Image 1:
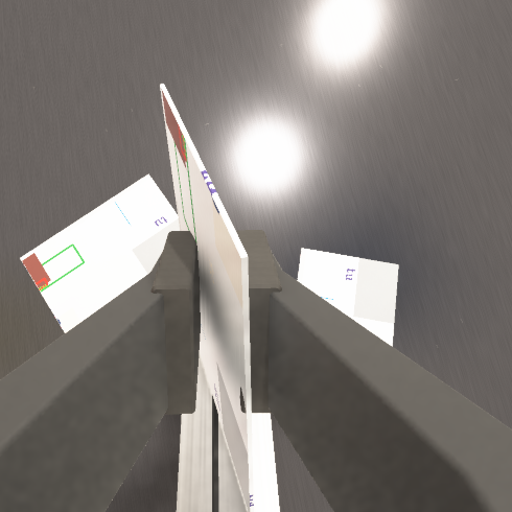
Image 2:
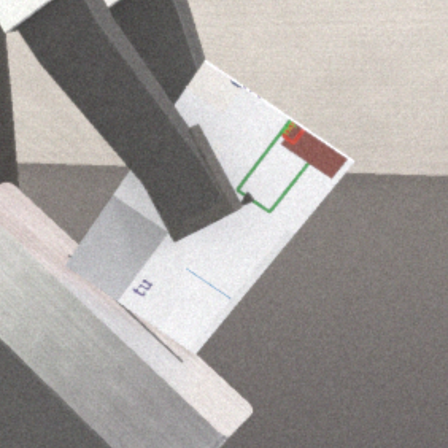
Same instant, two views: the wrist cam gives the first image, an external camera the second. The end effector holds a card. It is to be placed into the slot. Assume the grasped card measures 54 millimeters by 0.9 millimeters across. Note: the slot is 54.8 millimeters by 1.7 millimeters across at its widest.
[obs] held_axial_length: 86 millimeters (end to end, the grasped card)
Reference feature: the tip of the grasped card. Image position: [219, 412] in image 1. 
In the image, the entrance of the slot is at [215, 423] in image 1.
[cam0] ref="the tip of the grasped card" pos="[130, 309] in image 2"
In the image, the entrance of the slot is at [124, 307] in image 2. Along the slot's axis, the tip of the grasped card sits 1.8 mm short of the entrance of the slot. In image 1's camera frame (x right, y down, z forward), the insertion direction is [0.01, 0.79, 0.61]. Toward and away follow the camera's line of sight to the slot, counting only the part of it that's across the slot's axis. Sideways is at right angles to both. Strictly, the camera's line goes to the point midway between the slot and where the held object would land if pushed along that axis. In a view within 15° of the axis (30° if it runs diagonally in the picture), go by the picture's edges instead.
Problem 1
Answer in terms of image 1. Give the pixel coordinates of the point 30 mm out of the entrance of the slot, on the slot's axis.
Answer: [213, 358]
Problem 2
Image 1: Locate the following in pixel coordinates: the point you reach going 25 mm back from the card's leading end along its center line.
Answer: [214, 360]
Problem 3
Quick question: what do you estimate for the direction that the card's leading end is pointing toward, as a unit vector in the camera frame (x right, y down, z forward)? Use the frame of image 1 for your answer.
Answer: [0.06, 0.78, 0.62]
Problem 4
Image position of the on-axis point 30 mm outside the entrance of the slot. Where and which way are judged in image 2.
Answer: [171, 246]
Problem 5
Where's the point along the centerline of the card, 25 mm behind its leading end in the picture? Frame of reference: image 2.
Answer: [169, 257]
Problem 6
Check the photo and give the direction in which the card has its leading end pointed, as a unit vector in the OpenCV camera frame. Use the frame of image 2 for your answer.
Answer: [-0.47, 0.70, 0.53]
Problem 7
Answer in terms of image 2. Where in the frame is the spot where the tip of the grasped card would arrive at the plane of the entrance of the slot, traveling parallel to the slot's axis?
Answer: [127, 313]
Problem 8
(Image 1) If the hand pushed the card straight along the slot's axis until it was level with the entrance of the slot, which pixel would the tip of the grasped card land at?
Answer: [219, 416]
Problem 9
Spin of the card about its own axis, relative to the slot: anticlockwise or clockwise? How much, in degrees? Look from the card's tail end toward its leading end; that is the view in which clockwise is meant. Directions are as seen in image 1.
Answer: 16° anticlockwise
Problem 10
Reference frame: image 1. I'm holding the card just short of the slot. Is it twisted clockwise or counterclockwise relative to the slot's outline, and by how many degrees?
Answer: Counterclockwise, 16 degrees.
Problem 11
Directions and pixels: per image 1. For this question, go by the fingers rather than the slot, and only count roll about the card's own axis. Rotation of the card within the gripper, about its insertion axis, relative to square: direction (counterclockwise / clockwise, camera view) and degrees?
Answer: counterclockwise, 16°
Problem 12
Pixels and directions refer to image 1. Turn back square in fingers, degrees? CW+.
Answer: +16°
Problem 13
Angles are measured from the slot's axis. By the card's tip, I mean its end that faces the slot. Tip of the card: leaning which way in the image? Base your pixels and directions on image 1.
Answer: Right
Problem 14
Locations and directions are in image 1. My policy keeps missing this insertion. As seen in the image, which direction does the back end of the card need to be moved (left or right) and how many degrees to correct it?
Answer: Right, 3 degrees
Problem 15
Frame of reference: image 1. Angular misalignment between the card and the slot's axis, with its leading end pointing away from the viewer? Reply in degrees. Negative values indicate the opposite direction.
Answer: 1
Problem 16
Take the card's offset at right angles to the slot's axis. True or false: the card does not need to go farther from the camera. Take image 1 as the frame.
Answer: True
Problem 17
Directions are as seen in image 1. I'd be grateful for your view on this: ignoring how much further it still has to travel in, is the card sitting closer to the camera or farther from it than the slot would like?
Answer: farther
